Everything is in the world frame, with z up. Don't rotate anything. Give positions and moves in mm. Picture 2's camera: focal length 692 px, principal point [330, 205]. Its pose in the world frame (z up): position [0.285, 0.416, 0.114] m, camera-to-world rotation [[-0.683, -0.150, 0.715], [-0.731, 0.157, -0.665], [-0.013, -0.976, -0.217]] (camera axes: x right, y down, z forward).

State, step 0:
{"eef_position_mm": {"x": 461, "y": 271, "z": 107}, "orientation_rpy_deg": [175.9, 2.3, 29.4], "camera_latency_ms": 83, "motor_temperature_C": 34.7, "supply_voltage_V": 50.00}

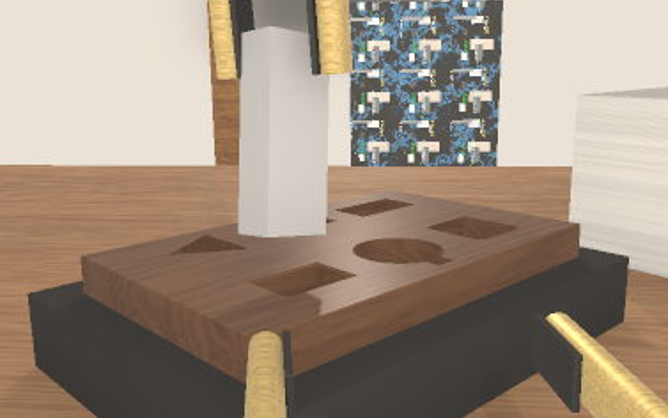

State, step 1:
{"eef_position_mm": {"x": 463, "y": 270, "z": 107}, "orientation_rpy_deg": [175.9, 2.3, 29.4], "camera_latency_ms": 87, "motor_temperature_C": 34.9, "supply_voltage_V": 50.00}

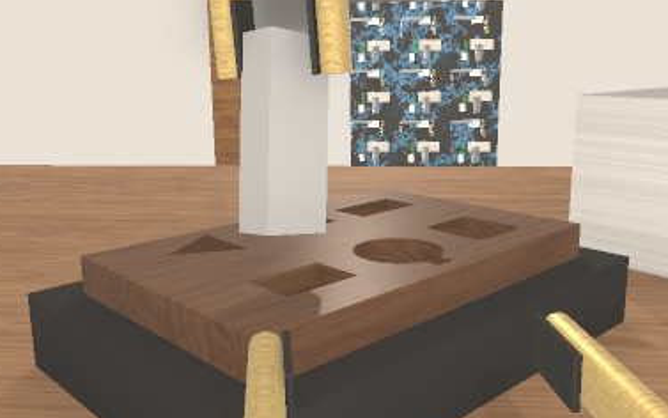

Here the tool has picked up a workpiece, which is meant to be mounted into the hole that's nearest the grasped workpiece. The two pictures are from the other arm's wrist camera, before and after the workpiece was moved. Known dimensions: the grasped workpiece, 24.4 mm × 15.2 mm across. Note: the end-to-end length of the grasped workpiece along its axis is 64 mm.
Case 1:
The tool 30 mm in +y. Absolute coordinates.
{"x": 463, "y": 300, "z": 107}
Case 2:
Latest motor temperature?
34.9 C
